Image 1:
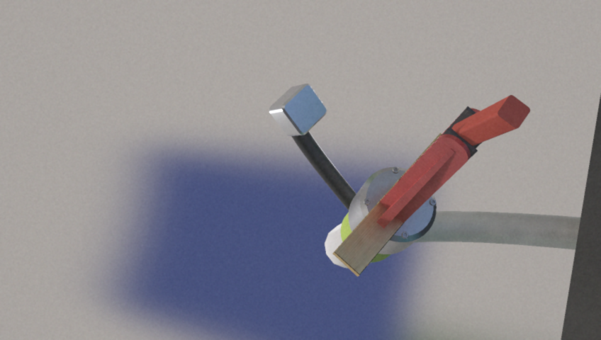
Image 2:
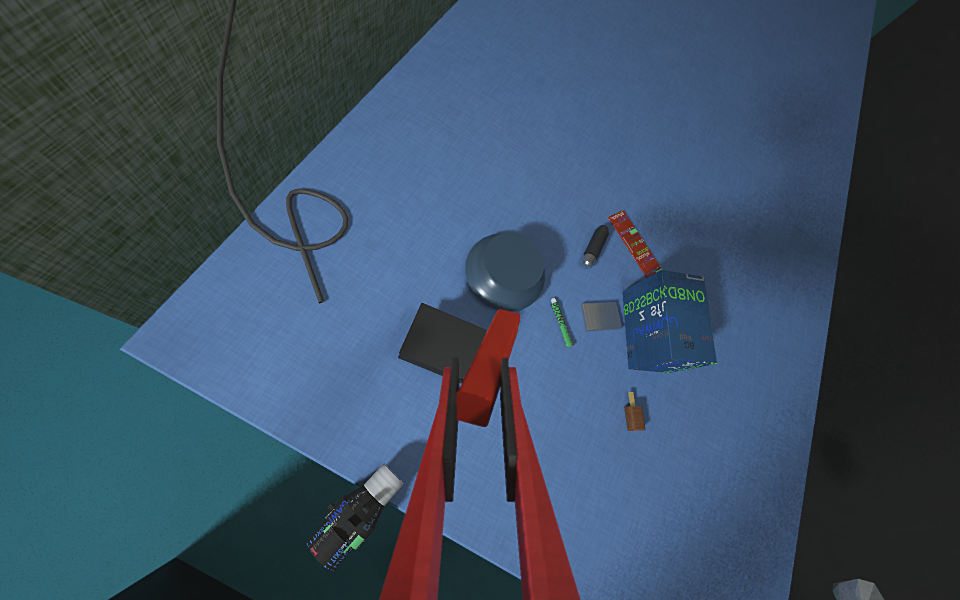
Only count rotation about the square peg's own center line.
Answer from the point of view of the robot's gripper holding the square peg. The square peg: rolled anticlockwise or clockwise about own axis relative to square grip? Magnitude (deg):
clockwise, 8°
